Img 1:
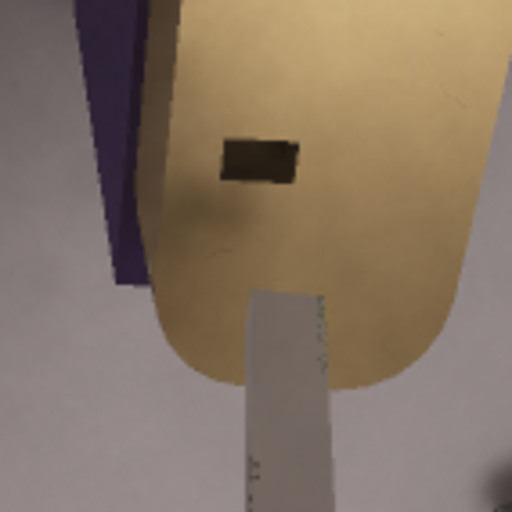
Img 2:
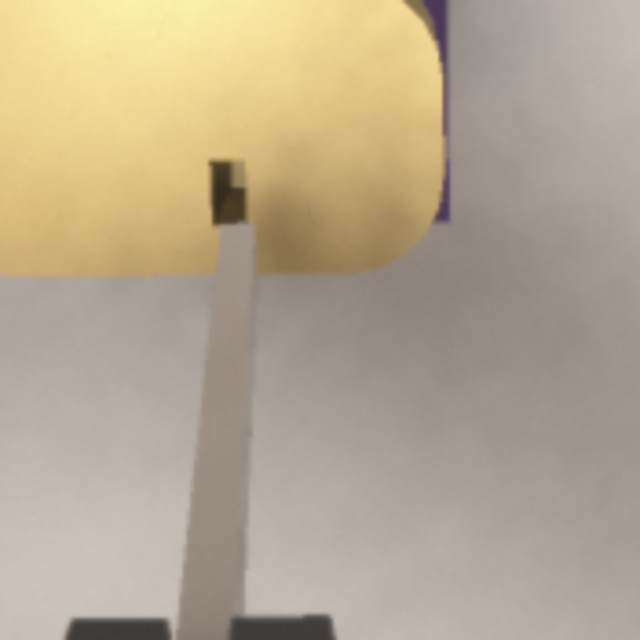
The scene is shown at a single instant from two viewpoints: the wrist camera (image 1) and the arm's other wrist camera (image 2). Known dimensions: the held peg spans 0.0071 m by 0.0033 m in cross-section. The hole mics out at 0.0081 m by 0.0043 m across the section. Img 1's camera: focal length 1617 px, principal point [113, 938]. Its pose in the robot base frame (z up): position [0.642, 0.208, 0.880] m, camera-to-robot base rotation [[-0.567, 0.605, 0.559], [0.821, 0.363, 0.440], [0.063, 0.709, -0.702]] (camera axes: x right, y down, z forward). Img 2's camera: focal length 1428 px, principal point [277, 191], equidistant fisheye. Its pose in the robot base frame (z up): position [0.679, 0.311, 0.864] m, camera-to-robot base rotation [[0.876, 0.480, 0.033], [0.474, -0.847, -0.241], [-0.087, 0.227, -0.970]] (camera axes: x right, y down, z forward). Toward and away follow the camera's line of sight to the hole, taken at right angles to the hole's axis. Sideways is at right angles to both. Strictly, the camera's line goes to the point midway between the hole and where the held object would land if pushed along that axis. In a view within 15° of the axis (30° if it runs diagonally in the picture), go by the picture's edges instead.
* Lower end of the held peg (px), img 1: [284, 307]
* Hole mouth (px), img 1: [259, 161]
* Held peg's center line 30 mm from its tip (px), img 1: [288, 484]
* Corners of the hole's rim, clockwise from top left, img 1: [224, 137], [300, 142], [293, 184], [219, 180]
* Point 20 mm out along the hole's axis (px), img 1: [285, 236]
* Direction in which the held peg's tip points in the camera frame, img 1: [0.06, -0.76, 0.65]
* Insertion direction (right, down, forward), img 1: [-0.06, -0.71, 0.70]
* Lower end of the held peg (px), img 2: [239, 255]
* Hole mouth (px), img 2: [228, 193]
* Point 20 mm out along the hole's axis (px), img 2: [205, 236]
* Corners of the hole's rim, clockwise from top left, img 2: [209, 159], [245, 159], [247, 226], [212, 226]
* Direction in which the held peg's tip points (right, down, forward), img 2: [0.00, -0.34, 0.94]
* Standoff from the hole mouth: 26.4 mm
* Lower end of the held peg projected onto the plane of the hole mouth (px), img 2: [264, 195]
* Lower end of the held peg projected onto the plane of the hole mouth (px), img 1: [251, 202]
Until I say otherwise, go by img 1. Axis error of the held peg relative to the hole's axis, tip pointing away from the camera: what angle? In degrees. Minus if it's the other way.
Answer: -1
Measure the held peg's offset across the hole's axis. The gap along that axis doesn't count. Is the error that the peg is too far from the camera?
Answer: Yes
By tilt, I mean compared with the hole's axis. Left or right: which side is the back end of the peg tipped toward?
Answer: Left
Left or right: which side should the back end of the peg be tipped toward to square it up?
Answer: Right
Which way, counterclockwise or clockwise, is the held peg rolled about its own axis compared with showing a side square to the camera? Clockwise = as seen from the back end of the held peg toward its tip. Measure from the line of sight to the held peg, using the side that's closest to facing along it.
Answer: Clockwise
